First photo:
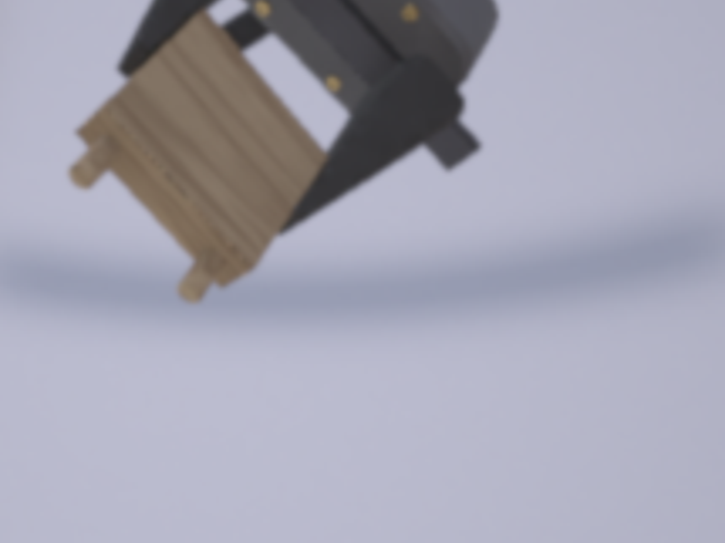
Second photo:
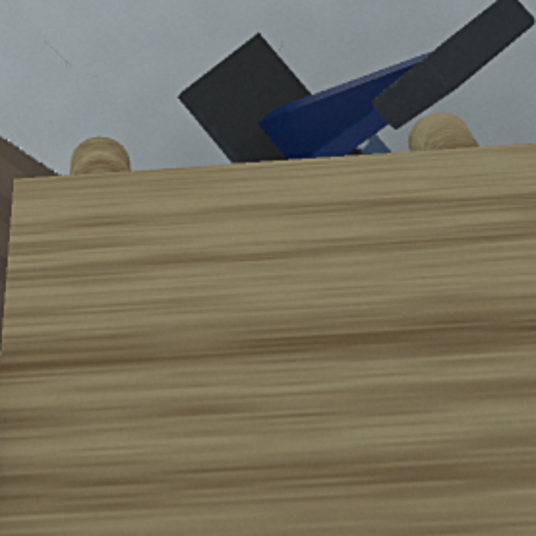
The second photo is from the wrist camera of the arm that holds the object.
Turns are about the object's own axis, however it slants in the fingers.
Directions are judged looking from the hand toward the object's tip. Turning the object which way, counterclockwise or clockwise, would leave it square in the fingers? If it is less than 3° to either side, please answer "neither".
Clockwise

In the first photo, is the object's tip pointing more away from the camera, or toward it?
Toward

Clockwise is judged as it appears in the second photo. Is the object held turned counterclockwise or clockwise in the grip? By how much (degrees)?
Counterclockwise, 5°

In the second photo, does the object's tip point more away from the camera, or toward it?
Away

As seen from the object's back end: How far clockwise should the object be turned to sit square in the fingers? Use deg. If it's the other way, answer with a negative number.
5
